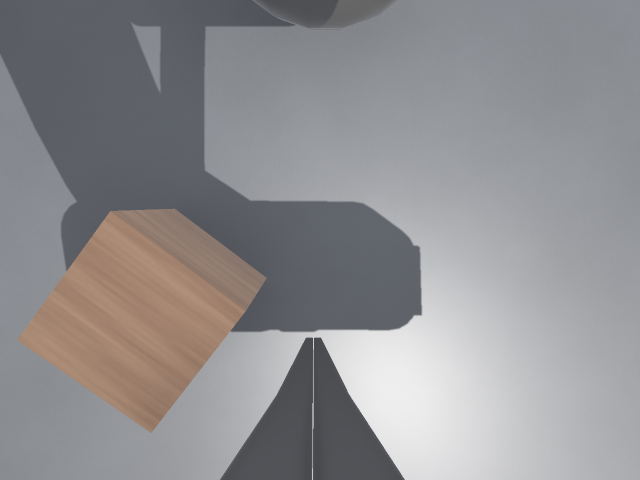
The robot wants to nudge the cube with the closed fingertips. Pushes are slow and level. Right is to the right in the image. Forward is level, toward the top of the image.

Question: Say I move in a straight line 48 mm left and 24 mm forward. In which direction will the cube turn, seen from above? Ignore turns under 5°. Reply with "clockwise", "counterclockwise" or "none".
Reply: counterclockwise
